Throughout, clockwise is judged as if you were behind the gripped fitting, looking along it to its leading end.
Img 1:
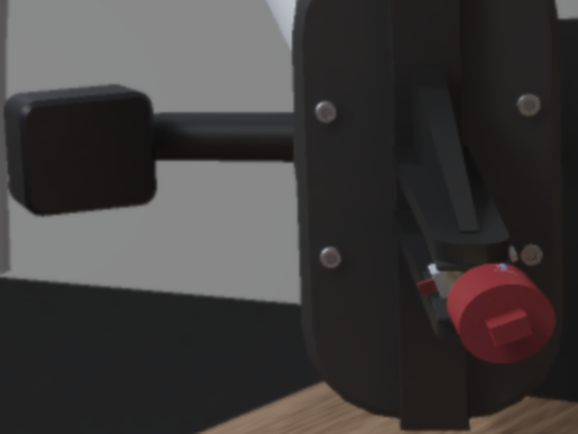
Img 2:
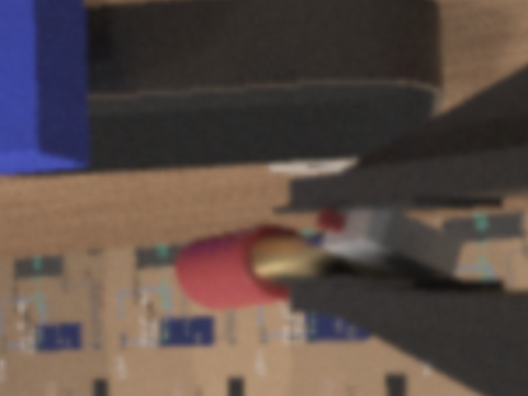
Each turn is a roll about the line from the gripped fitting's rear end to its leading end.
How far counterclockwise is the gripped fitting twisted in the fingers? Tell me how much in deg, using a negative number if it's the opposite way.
-20
